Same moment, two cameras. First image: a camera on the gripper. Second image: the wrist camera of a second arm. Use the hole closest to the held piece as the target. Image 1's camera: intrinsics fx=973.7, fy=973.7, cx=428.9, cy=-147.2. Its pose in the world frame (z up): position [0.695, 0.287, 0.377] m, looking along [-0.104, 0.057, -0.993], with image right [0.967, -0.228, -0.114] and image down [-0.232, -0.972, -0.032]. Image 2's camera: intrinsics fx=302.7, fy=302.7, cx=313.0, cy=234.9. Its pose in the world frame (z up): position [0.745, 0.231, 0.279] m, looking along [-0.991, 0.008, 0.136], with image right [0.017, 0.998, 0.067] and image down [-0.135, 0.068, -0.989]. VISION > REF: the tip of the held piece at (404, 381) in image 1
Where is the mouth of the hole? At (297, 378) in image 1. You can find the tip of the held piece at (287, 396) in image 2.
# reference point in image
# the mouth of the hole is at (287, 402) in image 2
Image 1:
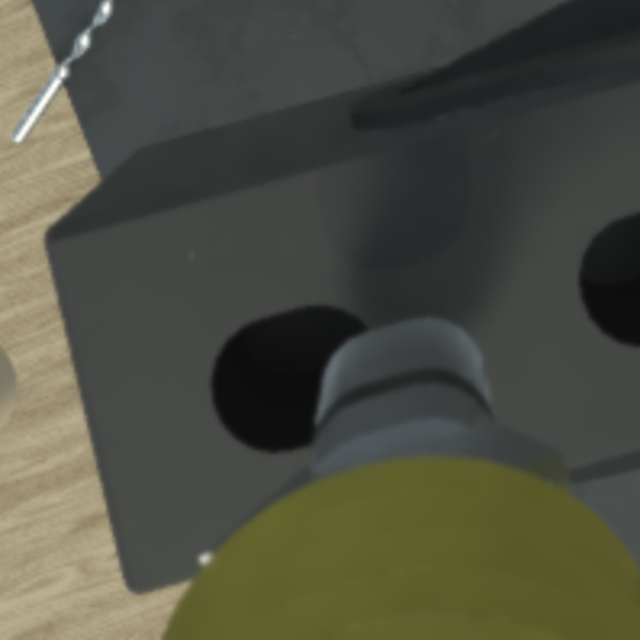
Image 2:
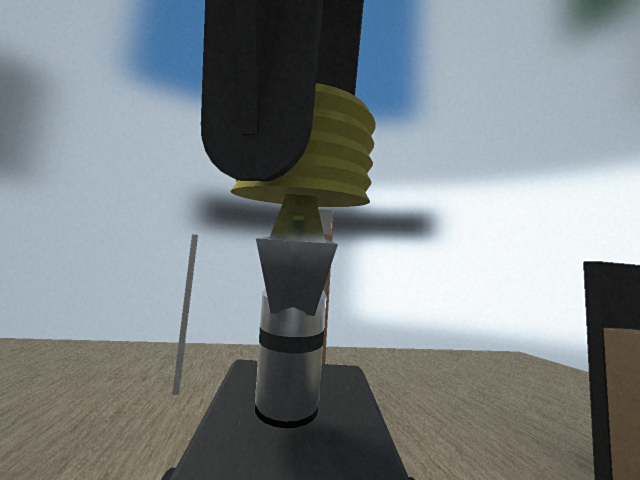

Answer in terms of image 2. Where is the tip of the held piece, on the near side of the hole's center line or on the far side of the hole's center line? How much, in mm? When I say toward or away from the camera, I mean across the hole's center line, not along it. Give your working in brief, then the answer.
Image 2: tip at (287, 396), hole at (287, 402)
Image 1: tip at (404, 381), hole at (297, 378)
Let g be the gap along the axis, d the offset away from image 2's camera, and s the offset to the right in image 2
s ≈ 0.0 mm
In image 2 it looks 1.4 mm out along the axis: 0.87 g + 0.49 d = 1.4
In image 1 it looks 13.7 mm across the axis (right is positive): -0.88 d - 0.47 s = 13.7
Solving: g = 10.4 mm, d = -15.6 mm
Answer: near side, 15.6 mm
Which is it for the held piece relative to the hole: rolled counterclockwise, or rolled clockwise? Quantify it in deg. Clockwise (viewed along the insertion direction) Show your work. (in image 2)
Across its tip, its midline runs from (258, 394) to (316, 397)
Matched to the hole, that would run from (258, 394) to (316, 397)
So it's rolled about 0°
Answer: 0°
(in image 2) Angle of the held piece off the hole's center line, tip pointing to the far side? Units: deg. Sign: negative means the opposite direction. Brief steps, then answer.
If it were straight, the held piece would be seen about 61° from end-on
It's seen about 61° from end-on
Its tail end leans 61 - 61 = 0°
Answer: 0
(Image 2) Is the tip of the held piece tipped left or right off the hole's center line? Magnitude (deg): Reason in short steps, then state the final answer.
Tip at (287, 396)
50 mm back along its center line: (301, 200)
If it were straight, that would be at (301, 200)
The difference has a component of 0.0 px right
At about 3.95 px/mm, that's 0.0 / 3.95 = 0.0 mm
Its tail end leans asin(0.0 / 50) = 0° that way
Answer: 0°
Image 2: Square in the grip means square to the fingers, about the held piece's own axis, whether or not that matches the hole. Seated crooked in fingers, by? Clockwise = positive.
-17°
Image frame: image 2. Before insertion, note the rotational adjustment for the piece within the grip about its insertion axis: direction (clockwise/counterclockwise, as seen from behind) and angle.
Clockwise, 17°
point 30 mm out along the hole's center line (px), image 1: (268, 507)
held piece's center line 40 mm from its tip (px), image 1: (405, 593)
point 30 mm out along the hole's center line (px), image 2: (293, 305)
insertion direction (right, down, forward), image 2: [-0.07, 1.00, 0.01]
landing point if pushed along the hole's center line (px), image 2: (284, 436)
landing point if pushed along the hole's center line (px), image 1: (403, 346)
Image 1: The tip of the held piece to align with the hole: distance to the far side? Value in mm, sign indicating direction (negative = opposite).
5.8
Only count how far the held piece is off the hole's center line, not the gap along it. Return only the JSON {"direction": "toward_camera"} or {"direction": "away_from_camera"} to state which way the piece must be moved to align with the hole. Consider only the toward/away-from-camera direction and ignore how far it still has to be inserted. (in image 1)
{"direction": "away_from_camera"}
